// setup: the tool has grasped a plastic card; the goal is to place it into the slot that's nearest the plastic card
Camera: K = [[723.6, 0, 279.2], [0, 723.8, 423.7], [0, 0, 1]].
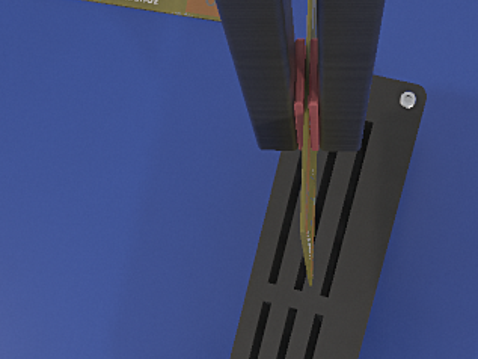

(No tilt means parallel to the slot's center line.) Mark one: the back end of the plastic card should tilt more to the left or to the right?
left
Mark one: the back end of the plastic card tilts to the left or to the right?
right
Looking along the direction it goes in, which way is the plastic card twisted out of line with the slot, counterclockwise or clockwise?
It's twisted 12° counterclockwise out of line.
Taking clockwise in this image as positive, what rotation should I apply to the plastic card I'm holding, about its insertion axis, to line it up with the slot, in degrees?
+12°
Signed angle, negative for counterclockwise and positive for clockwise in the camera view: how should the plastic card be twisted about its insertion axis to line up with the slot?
12°
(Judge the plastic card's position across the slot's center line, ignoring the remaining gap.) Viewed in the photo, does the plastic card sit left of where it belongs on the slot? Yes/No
Yes
